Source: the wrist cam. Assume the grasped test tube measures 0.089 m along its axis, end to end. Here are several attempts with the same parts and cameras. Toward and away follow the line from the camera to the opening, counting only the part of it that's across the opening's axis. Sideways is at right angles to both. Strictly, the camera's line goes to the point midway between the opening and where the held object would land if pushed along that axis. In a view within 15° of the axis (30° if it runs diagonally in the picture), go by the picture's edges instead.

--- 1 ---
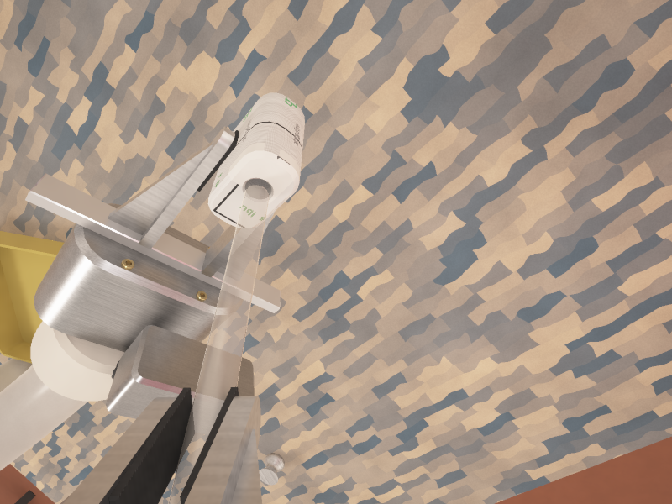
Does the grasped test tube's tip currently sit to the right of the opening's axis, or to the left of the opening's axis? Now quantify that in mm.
0.0 mm

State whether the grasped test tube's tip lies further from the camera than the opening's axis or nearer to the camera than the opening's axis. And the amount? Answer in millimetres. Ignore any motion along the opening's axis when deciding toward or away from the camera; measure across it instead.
0.0 mm

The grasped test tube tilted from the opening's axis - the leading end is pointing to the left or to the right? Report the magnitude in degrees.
0°
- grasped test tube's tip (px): [257, 193]
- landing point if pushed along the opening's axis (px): [258, 190]
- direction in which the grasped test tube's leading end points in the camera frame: [-0.01, -0.74, 0.67]

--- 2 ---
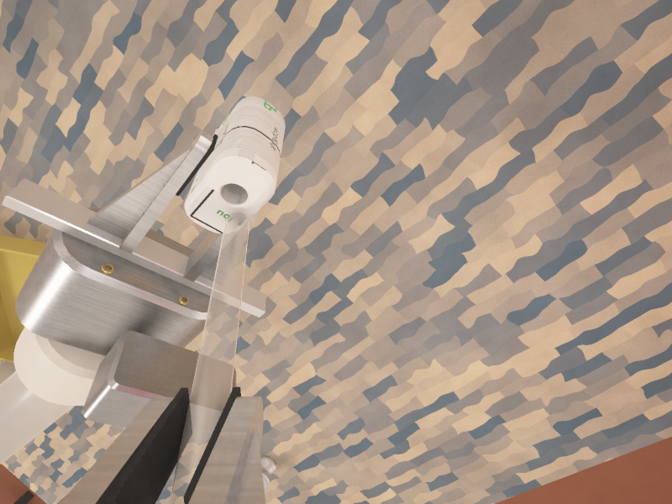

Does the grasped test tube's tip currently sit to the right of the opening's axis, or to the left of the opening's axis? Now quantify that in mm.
right, 3.4 mm

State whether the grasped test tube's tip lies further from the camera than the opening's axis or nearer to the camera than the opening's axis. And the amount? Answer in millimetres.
further, 10.1 mm

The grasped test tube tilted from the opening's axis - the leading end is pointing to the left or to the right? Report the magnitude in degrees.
left, 3°
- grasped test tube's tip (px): [238, 221]
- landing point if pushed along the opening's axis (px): [238, 219]
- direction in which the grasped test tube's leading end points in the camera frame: [-0.12, -0.62, 0.78]

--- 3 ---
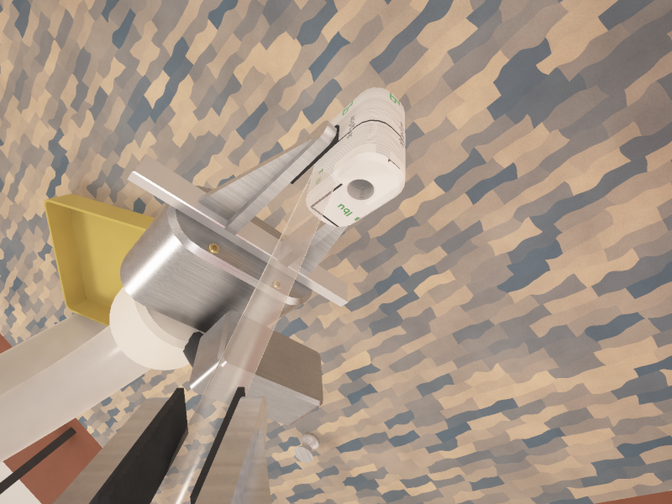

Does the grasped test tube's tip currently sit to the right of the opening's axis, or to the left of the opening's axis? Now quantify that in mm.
left, 12.4 mm

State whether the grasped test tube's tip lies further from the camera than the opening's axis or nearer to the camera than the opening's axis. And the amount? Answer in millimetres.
nearer, 5.3 mm

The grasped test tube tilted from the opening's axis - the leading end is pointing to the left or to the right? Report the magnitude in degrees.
right, 10°
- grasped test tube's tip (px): [323, 180]
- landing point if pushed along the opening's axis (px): [324, 172]
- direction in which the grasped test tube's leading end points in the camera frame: [0.29, -0.78, 0.55]

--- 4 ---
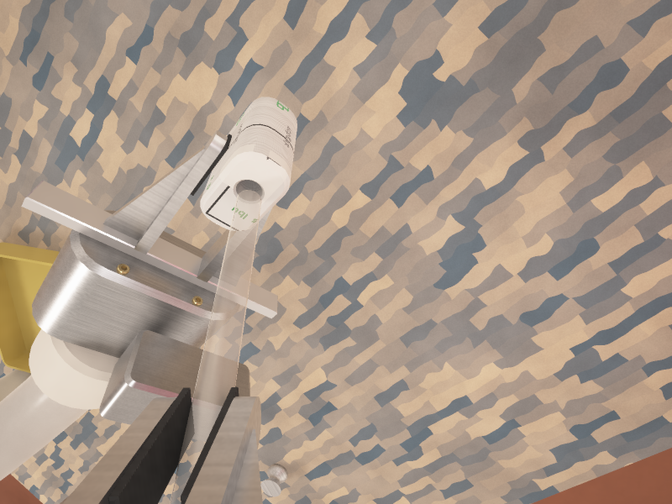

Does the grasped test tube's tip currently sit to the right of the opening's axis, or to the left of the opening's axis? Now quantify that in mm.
right, 0.7 mm

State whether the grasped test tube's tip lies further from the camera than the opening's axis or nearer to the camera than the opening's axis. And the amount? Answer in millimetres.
further, 1.2 mm

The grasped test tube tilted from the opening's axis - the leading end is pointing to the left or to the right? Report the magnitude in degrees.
left, 2°
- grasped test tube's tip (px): [249, 198]
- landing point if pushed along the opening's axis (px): [250, 195]
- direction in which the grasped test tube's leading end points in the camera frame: [-0.05, -0.72, 0.69]

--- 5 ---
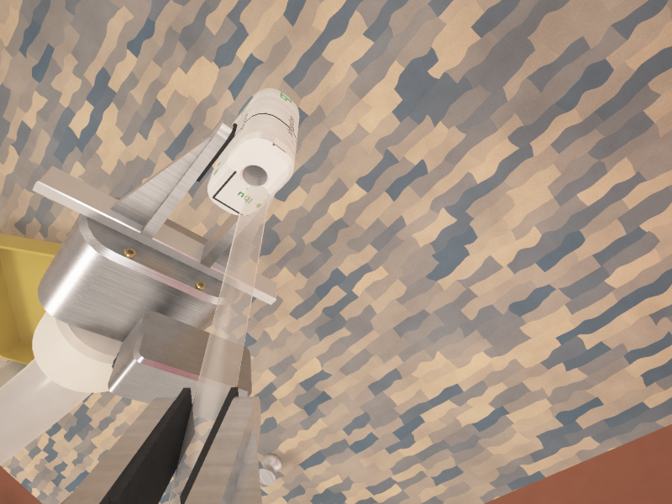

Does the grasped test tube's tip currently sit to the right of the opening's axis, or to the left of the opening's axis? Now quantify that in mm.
right, 2.1 mm

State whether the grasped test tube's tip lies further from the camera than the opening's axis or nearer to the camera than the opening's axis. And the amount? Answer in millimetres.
nearer, 1.8 mm

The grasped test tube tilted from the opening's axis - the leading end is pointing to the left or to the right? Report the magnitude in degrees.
0°
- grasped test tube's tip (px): [257, 193]
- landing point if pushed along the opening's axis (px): [261, 174]
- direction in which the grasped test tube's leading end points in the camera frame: [-0.01, -0.74, 0.67]

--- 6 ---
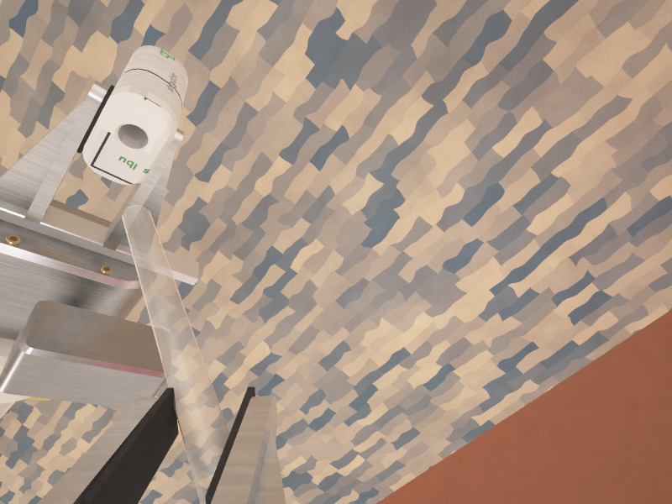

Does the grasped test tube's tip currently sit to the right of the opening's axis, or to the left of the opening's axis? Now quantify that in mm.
right, 7.9 mm

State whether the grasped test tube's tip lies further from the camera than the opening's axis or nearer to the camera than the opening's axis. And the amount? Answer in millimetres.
further, 12.1 mm

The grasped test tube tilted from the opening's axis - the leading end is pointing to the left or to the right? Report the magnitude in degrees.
left, 17°
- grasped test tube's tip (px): [136, 214]
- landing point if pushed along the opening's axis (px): [148, 174]
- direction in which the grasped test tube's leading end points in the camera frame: [-0.50, -0.63, 0.59]

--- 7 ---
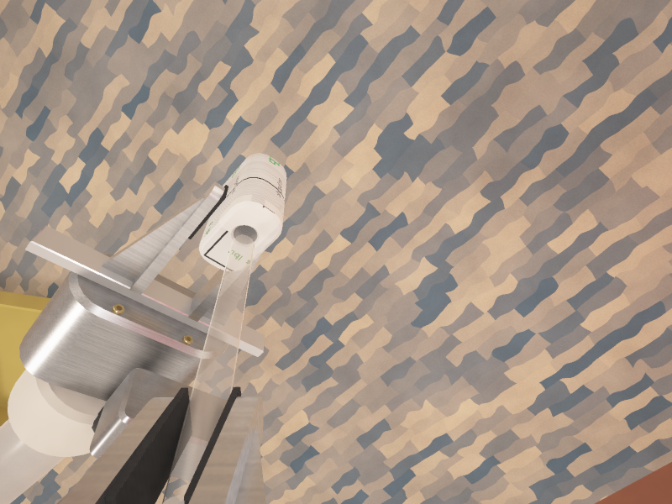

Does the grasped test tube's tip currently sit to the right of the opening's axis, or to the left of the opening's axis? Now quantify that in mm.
0.0 mm

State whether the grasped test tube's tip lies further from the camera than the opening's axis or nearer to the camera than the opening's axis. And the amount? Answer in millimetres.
further, 0.1 mm

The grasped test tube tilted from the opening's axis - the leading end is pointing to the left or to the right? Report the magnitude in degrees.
0°
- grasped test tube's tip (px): [243, 243]
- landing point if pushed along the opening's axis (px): [245, 236]
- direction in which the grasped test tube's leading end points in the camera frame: [-0.11, -0.51, 0.86]
